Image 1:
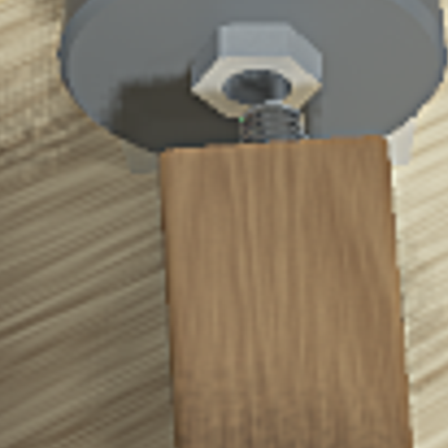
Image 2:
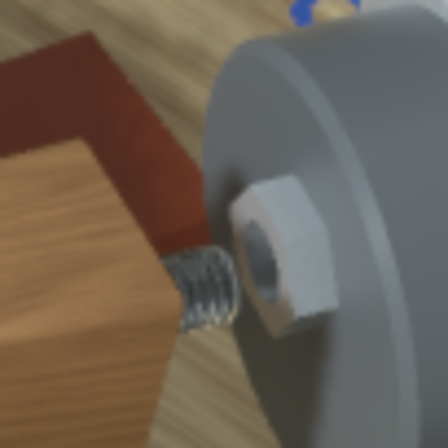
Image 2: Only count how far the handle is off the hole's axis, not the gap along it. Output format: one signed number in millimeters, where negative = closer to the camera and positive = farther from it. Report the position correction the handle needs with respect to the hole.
2
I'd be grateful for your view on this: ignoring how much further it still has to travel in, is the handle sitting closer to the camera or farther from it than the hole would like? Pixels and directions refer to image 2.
closer
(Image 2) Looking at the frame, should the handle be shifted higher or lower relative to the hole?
Higher
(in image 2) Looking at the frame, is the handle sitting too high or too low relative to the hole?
Too low
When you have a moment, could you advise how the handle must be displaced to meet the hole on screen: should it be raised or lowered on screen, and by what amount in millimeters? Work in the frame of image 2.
Raised, 1 mm
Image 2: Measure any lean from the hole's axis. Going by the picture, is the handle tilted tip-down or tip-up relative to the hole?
tip-down
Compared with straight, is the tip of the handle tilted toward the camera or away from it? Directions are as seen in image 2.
The tip is tilted 8° away from the camera.
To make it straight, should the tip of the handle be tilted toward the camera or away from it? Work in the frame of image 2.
The tip should be tilted 8° toward the camera.
